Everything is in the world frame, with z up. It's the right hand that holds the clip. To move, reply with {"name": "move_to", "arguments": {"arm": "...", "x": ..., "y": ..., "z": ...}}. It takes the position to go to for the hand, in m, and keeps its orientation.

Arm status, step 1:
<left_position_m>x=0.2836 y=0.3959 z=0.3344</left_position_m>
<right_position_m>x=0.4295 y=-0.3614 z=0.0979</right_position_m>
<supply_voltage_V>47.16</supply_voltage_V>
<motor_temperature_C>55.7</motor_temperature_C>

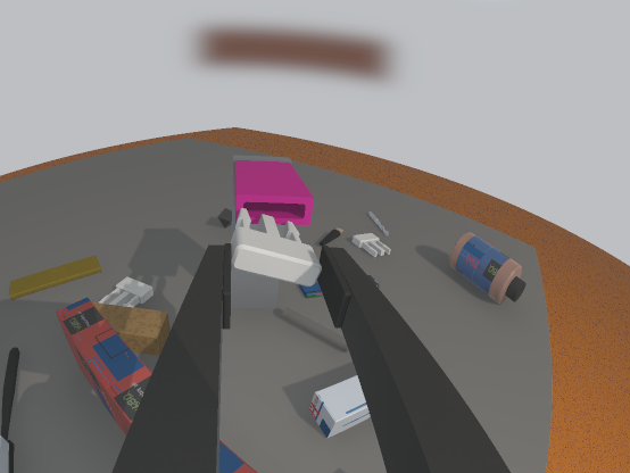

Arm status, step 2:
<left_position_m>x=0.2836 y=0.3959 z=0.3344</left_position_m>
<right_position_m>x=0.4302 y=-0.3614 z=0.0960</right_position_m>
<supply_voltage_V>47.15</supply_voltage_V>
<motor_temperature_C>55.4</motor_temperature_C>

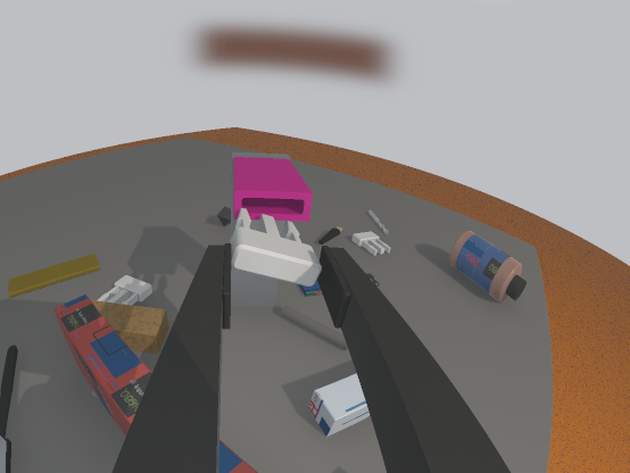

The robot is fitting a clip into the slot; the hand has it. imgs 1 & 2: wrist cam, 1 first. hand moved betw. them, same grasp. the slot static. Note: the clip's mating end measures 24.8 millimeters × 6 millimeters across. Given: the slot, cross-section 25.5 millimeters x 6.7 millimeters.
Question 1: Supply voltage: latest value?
47.15 V
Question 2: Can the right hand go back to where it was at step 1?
{"name": "move_to", "arguments": {"arm": "right", "x": 0.4295, "y": -0.3614, "z": 0.0979}}
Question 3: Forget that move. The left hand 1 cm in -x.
{"name": "move_to", "arguments": {"arm": "left", "x": 0.2736, "y": 0.3959, "z": 0.3344}}
